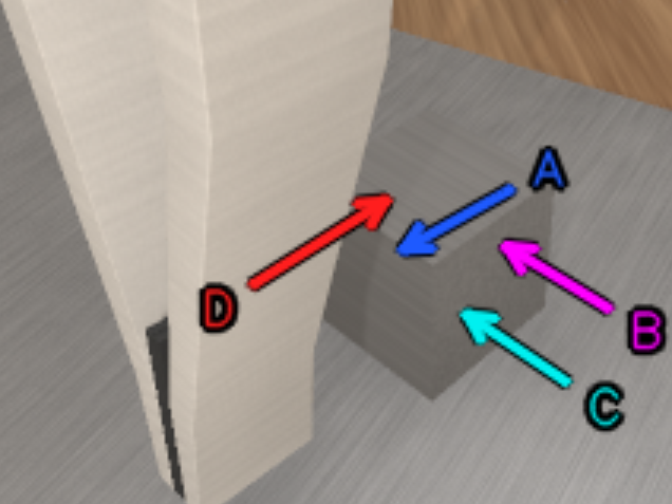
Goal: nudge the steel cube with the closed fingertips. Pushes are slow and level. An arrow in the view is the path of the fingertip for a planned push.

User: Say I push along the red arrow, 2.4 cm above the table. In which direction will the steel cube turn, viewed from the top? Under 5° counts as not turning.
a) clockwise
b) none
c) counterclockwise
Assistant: a
